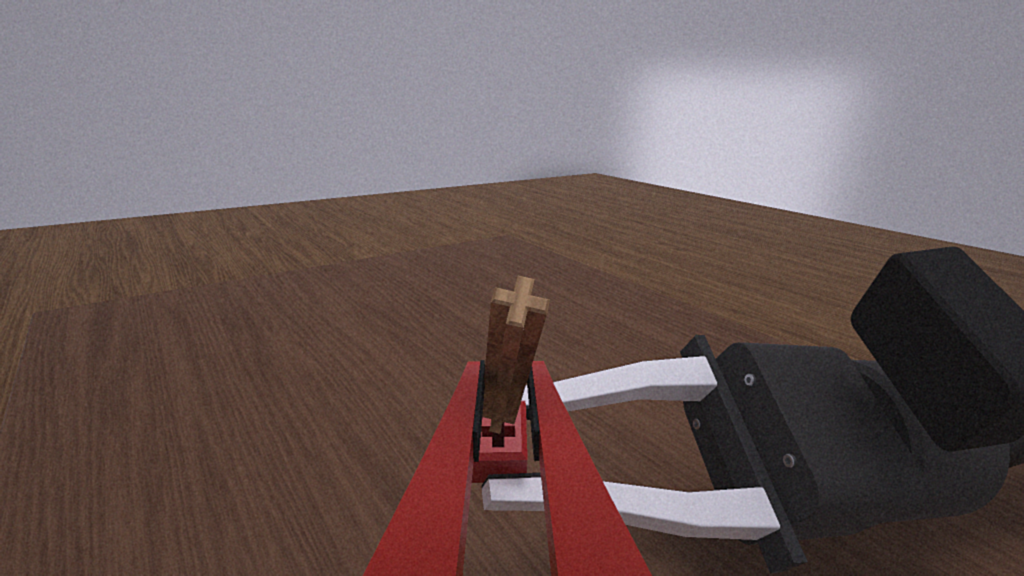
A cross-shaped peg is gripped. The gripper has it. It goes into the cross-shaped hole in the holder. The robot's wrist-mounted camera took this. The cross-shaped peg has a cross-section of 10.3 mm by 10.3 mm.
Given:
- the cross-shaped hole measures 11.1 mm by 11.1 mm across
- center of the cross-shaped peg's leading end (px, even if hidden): [498, 416]
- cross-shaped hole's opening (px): [498, 431]
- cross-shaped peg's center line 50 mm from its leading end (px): [511, 350]
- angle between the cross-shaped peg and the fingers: 45 degrees
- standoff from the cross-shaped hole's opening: 18.3 mm
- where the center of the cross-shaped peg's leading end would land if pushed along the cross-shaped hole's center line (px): [499, 443]
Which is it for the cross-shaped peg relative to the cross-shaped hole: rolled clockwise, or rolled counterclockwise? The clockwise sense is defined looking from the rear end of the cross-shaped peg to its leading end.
clockwise
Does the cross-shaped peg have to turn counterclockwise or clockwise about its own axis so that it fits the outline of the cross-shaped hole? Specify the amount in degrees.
counterclockwise, 12 degrees
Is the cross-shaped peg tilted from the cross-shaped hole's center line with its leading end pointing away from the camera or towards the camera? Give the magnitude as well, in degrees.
away, 12 degrees
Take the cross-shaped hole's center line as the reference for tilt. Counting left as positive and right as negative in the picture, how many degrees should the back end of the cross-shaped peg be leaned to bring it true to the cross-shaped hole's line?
4°
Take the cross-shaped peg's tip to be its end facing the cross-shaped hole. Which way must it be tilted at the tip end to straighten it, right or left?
right
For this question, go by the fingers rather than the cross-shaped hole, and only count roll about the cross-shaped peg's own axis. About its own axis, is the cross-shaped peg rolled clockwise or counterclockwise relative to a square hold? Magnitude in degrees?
clockwise, 13 degrees
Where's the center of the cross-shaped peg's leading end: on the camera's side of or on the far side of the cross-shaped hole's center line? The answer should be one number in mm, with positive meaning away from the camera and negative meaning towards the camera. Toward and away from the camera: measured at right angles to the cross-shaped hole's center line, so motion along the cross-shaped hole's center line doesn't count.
-4.2
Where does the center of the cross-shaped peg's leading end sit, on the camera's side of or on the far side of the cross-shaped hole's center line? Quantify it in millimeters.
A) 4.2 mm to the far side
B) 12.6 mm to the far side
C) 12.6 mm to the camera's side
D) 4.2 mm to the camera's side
D
